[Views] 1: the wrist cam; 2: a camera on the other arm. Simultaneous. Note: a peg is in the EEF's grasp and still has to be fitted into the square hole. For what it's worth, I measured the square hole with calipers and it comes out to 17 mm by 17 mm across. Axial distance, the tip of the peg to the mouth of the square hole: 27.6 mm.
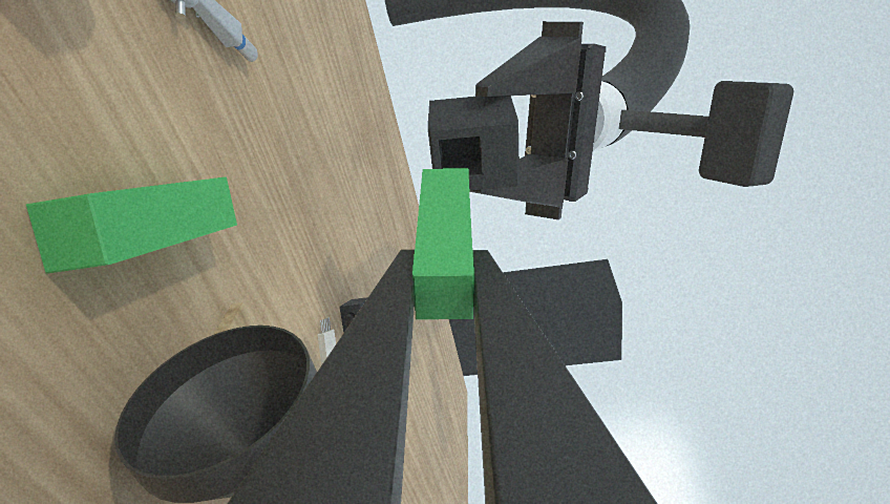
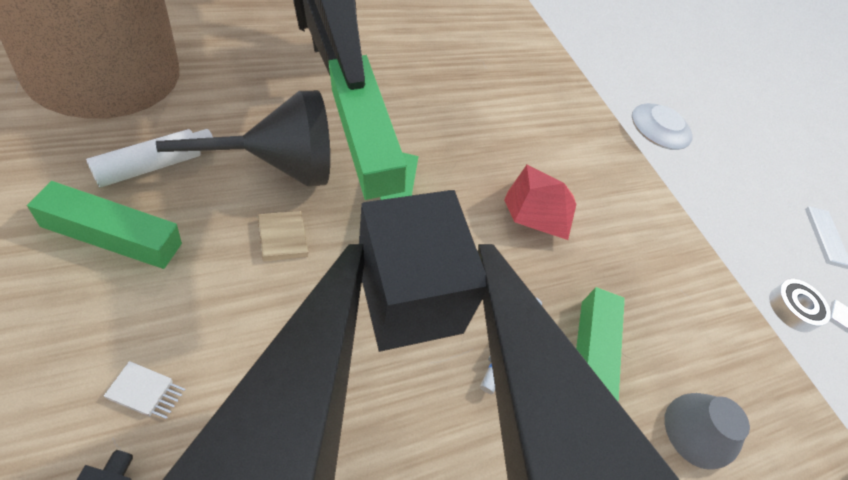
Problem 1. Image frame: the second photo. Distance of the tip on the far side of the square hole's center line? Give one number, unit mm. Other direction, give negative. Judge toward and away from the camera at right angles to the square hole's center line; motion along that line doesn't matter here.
6

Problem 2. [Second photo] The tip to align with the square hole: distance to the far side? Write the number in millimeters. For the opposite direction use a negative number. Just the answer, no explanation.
-6

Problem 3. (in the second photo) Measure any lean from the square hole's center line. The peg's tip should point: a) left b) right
a

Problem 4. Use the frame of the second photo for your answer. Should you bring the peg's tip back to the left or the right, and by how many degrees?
The left, 2°
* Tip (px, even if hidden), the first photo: [445, 188]
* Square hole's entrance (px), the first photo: [460, 157]
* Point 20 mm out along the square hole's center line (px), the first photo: [461, 179]
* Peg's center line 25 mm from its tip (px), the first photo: [445, 223]
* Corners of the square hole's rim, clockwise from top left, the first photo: [438, 140], [479, 136], [482, 174], [442, 177]
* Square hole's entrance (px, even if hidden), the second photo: [403, 234]
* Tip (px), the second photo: [385, 183]
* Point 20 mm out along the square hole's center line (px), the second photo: [390, 189]
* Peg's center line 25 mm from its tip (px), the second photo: [369, 136]
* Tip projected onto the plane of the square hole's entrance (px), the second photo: [403, 243]
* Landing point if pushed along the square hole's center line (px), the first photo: [445, 158]
